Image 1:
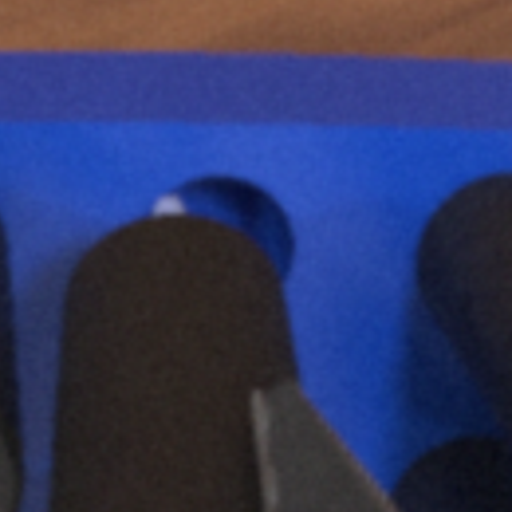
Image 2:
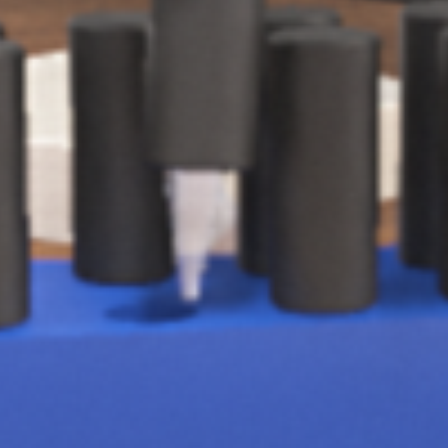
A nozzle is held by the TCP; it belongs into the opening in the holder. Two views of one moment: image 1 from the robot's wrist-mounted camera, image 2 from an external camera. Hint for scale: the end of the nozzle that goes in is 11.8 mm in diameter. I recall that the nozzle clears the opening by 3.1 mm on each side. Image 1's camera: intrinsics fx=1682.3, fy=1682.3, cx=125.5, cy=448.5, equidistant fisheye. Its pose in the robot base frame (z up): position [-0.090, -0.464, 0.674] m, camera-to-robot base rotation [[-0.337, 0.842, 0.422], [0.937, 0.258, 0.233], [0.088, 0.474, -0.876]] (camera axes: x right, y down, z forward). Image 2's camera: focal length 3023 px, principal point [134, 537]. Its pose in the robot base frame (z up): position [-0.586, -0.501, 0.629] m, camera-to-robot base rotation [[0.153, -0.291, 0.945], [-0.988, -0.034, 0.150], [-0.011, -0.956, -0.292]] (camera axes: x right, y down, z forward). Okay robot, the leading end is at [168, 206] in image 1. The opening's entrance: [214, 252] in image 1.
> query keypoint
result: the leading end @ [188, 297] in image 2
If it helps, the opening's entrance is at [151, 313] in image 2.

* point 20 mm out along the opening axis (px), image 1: [241, 325]
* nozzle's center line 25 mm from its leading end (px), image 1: [174, 314]
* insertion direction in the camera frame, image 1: [-0.09, -0.47, 0.88]
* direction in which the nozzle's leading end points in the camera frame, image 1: [0.00, -0.53, 0.85]
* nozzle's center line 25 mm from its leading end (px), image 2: [197, 163]
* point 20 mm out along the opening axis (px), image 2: [150, 208]
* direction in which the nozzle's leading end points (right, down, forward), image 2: [-0.06, 0.97, 0.21]
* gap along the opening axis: 4 mm
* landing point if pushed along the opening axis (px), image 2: [188, 320]
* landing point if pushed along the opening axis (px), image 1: [164, 192]

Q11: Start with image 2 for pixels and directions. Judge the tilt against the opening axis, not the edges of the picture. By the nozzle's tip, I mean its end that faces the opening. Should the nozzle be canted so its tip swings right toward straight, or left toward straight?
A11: Right

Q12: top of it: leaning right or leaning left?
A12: right

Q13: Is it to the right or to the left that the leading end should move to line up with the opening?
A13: left

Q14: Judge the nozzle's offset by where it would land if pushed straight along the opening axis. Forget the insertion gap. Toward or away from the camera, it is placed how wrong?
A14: Too much toward the camera

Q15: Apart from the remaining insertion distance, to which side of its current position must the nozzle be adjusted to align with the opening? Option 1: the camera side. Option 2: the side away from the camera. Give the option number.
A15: 2

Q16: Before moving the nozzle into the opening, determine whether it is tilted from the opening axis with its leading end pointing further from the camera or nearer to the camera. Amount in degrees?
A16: 5° nearer

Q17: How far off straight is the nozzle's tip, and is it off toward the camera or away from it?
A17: 5°, toward the camera

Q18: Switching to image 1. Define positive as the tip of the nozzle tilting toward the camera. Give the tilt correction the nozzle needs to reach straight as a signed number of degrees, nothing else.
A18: -2
